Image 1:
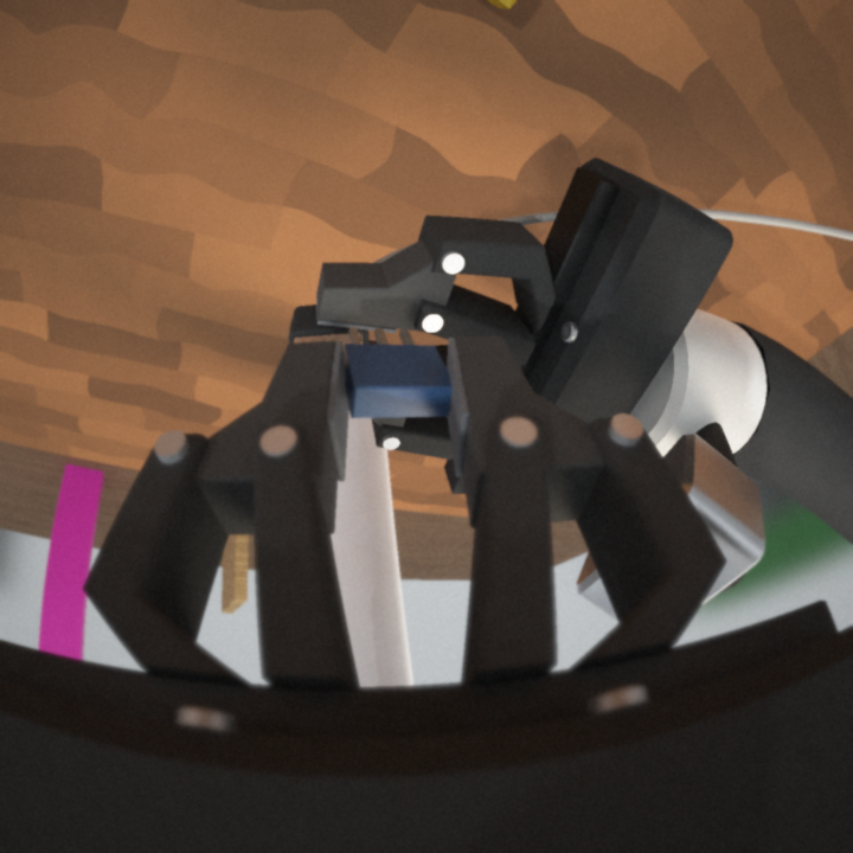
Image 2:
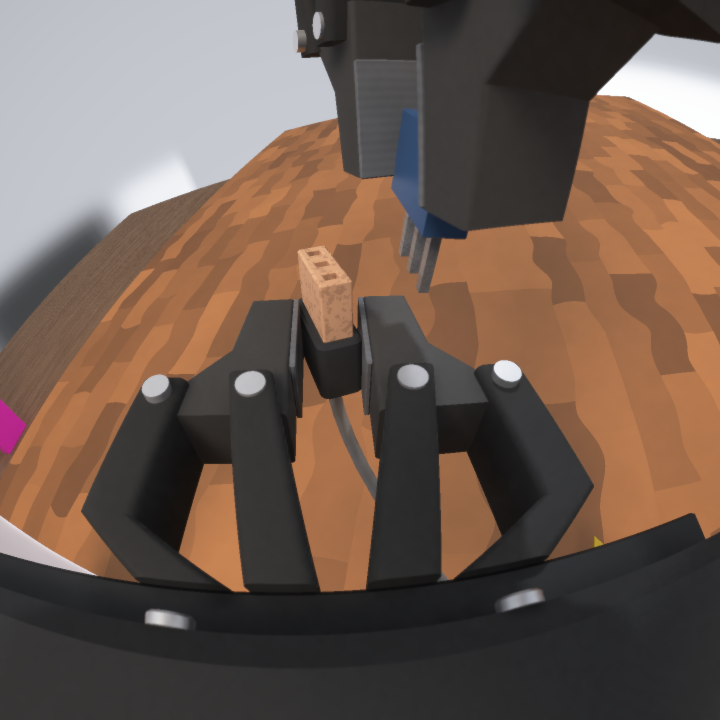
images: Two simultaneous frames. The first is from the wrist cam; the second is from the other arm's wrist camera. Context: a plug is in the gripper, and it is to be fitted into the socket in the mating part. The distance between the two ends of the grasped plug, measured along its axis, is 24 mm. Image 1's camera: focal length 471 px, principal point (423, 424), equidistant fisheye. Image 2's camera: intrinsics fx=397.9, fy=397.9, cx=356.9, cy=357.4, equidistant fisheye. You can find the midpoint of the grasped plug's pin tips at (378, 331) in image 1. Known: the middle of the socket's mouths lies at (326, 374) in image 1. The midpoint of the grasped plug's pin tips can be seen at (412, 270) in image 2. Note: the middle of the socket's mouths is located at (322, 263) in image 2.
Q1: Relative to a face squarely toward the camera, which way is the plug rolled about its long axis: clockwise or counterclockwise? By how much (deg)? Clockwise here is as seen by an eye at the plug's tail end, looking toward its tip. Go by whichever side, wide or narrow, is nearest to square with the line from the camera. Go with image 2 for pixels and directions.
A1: 22.5° counterclockwise
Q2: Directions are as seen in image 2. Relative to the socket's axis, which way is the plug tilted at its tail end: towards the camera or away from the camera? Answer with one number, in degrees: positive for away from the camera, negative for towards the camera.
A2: -6.0
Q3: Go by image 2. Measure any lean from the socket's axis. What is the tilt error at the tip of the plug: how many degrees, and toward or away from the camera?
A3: 6.0° away from the camera
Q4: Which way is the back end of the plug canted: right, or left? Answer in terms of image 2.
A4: It's canted right.
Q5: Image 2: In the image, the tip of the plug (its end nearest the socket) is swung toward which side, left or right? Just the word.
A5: left
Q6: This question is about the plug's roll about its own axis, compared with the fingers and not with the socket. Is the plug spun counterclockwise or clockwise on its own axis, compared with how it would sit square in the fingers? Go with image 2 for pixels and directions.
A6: Clockwise
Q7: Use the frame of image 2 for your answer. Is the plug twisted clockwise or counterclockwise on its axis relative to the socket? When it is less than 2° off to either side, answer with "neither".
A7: Clockwise
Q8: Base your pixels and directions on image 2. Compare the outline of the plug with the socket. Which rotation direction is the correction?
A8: Counterclockwise
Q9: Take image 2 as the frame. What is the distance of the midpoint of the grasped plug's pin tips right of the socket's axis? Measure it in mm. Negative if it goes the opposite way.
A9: 14.8
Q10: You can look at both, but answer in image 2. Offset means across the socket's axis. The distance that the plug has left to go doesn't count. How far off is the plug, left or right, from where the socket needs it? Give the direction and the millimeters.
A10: 14.8 mm right
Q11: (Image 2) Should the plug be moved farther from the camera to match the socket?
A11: Yes
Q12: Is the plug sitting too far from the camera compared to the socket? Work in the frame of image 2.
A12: No
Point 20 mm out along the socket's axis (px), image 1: (322, 442)
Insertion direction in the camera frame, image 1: [-0.11, -0.70, 0.71]
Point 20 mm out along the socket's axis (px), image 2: (315, 148)
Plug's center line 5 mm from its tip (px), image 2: (418, 243)
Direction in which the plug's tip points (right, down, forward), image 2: [-0.10, 0.70, 0.71]
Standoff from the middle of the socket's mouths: 1.8 mm
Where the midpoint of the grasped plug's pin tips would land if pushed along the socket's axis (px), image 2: (411, 281)
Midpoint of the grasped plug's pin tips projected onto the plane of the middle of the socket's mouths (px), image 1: (378, 326)
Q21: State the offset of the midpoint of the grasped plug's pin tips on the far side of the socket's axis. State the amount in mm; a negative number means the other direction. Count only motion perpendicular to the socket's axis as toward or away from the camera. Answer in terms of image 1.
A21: -12.4
